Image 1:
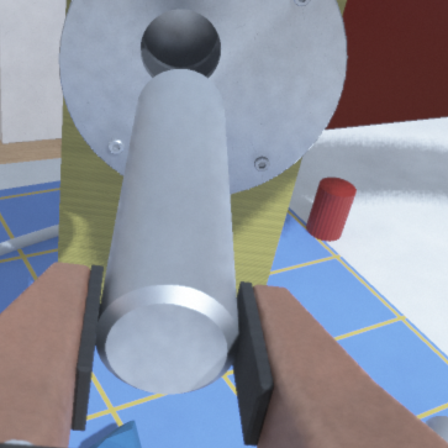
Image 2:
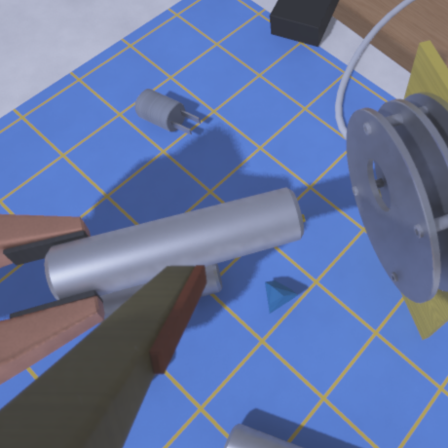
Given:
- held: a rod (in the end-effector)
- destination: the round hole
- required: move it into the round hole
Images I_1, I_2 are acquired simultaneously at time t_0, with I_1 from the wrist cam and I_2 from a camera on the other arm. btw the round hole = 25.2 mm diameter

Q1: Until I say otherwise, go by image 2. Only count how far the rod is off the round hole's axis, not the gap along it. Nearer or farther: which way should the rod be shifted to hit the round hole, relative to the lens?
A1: Nearer
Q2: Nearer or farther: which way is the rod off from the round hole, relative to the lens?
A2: Farther
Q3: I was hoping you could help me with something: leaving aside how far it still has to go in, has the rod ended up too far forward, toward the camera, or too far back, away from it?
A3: back
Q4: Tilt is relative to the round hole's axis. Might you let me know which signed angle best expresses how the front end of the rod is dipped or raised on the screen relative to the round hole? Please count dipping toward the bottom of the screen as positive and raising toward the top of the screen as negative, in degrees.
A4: +2.9°
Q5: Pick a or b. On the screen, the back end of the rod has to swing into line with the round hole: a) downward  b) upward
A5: a
